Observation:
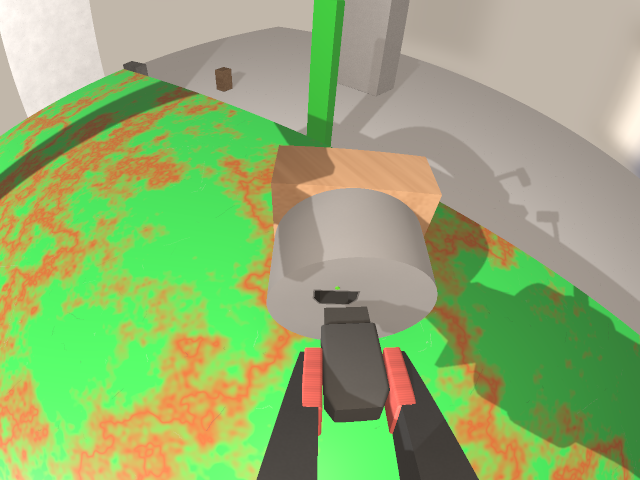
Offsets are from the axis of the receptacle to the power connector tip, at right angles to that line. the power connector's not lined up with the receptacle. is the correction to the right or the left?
to the left
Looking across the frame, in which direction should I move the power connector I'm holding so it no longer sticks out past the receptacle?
To the left.
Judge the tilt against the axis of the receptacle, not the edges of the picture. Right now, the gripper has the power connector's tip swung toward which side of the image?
Left
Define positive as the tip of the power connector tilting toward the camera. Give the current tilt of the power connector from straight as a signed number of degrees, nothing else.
-17.3
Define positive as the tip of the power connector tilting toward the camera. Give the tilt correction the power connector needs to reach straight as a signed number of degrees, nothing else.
17.3
